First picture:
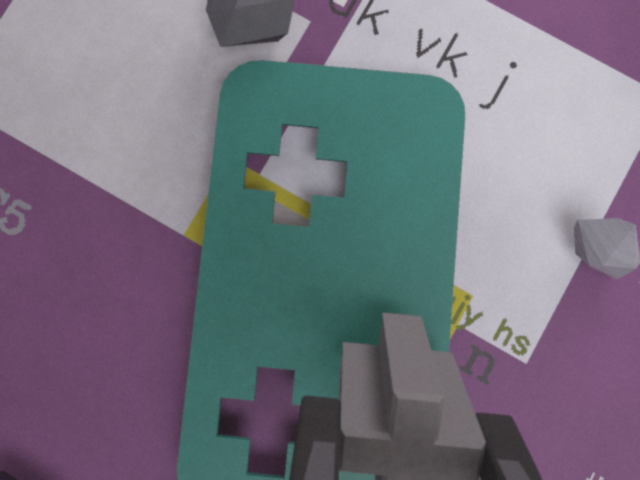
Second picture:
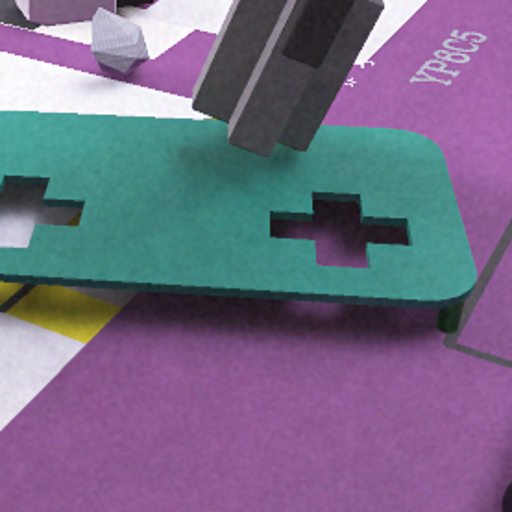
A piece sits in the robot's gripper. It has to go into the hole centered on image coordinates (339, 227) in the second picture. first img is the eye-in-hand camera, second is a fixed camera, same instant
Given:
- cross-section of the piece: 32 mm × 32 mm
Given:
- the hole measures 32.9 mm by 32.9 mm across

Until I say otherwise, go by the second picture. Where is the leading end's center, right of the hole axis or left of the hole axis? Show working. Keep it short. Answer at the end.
Leading end at x=247, y=123, hole at x=339, y=227
Gap along the axis ≈ 8.3 mm
Pushed straight in, it lands at x=245, y=151
Its miss has a component of 101.6 px left
Scale that way ≈ 4.03 px/mm
Offset = 101.6 / 4.03 = 25.2 mm
=> left

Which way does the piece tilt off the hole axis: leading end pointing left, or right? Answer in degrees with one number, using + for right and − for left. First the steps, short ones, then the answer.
Leading end at x=247, y=123
20 mm back along its center line: x=280, y=56
If it were straight, that would be at x=253, y=50
The difference has a component of 27.7 px right
At about 4.03 px/mm, that's 27.7 / 4.03 = 6.9 mm
Its tail end leans asin(6.9 / 20) = 20° that way, so its leading end points left
=> -20

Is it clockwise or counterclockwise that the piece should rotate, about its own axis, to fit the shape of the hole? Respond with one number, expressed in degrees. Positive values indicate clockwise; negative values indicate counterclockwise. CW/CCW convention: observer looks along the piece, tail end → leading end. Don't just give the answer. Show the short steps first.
Across its leading end, its midline runs from x=194, y=102 to x=299, y=143
Matched to the hole, that would run from x=194, y=102 to x=299, y=143
So it's rolled about 0°
=> 0

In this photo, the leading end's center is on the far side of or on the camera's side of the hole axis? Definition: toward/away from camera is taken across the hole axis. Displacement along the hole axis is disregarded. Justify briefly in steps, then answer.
The second picture: leading end at x=247, y=123, hole at x=339, y=227
The first picture: leading end at x=395, y=362, hole at x=270, y=422
Let g be the gap along the axis, d the offset away from the second picture's camera, and s the offset to the right in the second picture
s ≈ -25.2 mm
In the second picture it looks 24.1 mm out along the axis: 0.85 g + 0.52 d + 0.03 s = 24.1
In the first picture it looks 27.6 mm across the axis (right is positive): 0.98 d + 0.22 s = 27.6
Solving: g = 8.6 mm, d = 33.8 mm
=> far side

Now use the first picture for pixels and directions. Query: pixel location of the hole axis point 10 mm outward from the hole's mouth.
x=267, y=430

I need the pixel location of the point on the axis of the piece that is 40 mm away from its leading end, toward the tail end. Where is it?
x=408, y=448

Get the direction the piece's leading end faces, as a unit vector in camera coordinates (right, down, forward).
[0.04, -0.25, 0.97]

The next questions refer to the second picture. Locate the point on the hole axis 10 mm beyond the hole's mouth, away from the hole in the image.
x=344, y=191

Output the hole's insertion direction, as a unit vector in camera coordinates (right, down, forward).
[0.00, 0.81, 0.59]

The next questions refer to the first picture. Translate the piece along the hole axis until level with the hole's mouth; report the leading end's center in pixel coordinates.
x=391, y=358

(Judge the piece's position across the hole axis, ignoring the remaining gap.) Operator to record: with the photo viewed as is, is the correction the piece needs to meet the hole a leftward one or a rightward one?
Leftward
